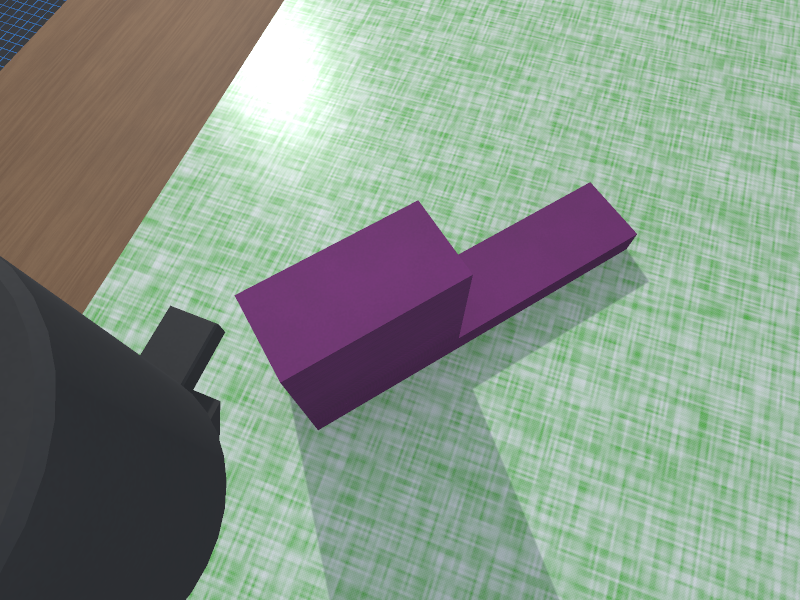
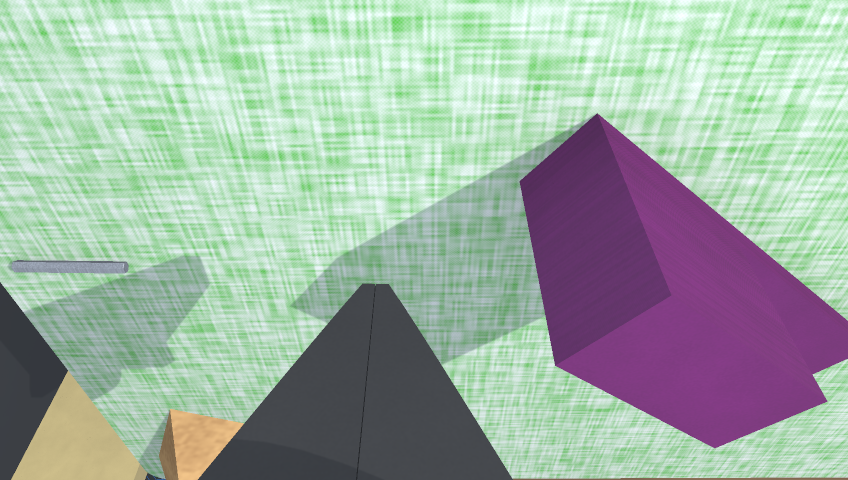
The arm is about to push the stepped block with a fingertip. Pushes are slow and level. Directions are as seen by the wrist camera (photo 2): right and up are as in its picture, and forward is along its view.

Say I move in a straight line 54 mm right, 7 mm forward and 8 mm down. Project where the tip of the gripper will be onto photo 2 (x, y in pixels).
(587, 327)

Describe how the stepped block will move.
It slides along with almost no turn.

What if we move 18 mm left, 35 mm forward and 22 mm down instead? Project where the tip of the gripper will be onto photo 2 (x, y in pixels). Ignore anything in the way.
(326, 360)

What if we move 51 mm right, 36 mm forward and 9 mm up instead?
(552, 258)
